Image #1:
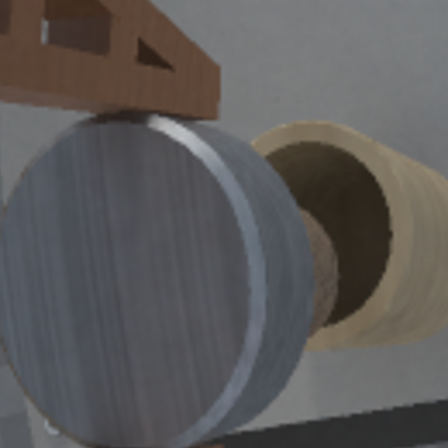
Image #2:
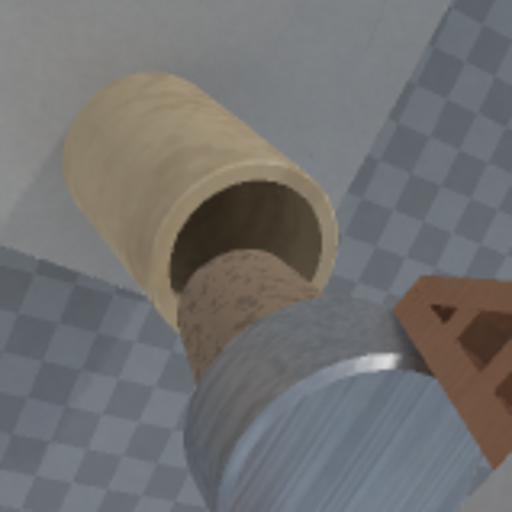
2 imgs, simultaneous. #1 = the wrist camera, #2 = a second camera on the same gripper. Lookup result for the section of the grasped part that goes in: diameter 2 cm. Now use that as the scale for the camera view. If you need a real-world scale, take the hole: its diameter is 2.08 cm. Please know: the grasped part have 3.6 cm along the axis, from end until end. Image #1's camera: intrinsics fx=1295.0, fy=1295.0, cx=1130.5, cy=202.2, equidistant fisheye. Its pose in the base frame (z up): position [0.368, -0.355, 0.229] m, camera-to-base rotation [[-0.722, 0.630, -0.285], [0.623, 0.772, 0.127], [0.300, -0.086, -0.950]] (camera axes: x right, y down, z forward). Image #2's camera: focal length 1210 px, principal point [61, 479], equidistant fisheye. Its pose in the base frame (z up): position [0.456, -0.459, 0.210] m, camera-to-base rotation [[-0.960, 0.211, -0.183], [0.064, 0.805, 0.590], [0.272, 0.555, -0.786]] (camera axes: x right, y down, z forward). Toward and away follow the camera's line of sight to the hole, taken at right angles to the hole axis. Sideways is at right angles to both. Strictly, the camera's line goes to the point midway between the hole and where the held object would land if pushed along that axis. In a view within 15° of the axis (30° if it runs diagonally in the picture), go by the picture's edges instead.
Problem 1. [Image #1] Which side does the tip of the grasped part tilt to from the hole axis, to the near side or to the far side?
Near side

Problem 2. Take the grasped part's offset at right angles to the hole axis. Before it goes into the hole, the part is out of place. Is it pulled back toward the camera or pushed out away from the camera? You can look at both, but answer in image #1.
Pushed out

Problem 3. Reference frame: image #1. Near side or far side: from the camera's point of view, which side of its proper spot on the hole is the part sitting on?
Far side

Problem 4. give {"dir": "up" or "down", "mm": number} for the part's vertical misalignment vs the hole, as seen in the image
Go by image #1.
{"dir": "down", "mm": 4.8}

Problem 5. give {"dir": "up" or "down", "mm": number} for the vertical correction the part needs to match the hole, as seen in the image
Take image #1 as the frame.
{"dir": "up", "mm": 4.8}

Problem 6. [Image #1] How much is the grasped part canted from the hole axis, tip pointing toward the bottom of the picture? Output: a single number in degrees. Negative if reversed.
-4

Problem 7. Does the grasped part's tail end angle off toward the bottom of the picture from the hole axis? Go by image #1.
Yes
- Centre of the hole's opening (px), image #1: [307, 234]
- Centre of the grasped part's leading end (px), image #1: [274, 275]
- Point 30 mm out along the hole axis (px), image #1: [205, 213]
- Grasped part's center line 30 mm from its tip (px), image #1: [147, 283]
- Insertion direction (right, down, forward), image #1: [-0.30, 0.09, 0.95]
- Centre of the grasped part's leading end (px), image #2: [238, 307]
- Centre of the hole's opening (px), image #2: [247, 258]
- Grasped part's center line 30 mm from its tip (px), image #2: [334, 450]
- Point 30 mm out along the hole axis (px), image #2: [360, 377]
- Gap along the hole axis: 6.9 mm
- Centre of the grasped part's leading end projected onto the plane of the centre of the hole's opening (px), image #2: [216, 283]
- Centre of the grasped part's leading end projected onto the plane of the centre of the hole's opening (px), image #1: [294, 277]
